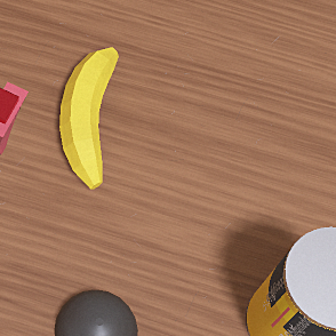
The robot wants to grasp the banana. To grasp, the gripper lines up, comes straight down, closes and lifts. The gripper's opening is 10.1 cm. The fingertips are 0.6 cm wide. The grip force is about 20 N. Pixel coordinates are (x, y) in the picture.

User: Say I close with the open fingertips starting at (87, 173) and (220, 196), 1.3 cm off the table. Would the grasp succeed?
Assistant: No.
